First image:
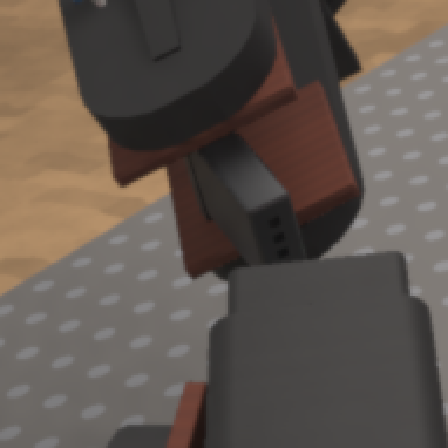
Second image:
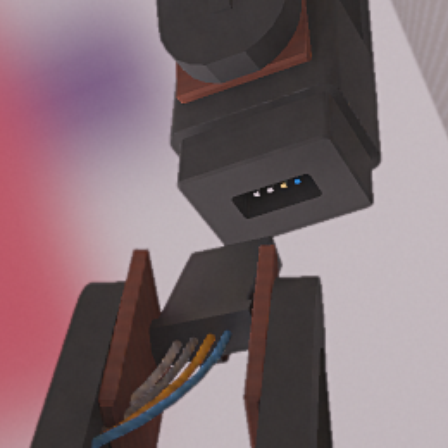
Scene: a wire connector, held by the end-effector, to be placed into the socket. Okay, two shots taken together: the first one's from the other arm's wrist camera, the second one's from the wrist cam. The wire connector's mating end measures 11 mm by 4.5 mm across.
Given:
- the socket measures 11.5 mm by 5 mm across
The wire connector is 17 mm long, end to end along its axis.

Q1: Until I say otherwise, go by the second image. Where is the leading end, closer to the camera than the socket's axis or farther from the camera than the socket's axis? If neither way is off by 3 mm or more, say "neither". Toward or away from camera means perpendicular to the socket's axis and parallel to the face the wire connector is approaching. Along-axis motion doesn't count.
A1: neither
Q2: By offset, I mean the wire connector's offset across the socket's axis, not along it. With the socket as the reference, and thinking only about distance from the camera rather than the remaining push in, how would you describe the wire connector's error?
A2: Closer to the camera than the target
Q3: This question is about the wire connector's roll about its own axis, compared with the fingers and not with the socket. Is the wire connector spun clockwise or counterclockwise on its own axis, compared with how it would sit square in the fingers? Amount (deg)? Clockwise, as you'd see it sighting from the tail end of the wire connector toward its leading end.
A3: Counterclockwise, 14 degrees
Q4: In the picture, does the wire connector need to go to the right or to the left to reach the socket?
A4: It needs to go to the right.
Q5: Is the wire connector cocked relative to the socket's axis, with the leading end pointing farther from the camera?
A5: Yes
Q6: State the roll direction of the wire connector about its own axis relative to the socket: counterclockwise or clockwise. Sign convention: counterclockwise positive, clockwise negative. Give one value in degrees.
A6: -5
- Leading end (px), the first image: (281, 245)
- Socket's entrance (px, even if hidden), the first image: (328, 348)
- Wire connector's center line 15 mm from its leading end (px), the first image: (218, 169)
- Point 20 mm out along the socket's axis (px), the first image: (320, 217)
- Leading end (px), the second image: (236, 258)
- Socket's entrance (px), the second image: (276, 196)
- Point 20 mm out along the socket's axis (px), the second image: (275, 324)
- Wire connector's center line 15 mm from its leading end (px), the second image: (207, 326)
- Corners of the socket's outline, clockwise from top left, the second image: (229, 198), (308, 172), (323, 195), (246, 219)
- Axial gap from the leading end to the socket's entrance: 11.6 mm
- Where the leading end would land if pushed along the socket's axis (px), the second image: (239, 187)
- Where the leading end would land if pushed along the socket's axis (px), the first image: (283, 324)
